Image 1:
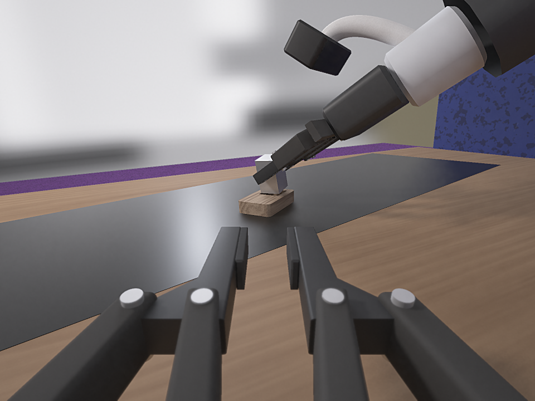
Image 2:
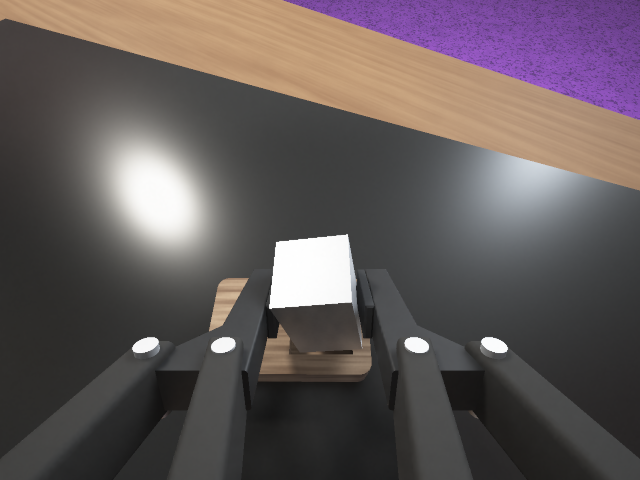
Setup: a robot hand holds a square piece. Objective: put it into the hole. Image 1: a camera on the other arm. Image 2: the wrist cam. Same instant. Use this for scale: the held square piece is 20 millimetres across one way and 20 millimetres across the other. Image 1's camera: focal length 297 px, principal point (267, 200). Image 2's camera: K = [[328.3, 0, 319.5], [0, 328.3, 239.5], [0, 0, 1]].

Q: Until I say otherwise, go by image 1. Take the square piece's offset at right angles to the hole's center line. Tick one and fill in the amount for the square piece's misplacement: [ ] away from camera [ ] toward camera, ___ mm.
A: Away from camera, 3 mm
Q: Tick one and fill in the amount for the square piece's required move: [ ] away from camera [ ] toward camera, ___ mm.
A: Toward camera, 3 mm
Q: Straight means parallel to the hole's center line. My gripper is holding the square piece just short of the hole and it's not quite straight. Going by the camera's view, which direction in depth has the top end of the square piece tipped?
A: Toward the camera
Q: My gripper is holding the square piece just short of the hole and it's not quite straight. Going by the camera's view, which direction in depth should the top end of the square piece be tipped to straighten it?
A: Away from the camera
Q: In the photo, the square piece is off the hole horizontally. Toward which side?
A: The right side
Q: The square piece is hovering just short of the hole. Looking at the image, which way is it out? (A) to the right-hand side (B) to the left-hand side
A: A
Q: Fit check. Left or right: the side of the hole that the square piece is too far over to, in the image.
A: Right
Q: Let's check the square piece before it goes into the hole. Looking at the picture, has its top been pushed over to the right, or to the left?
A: Left
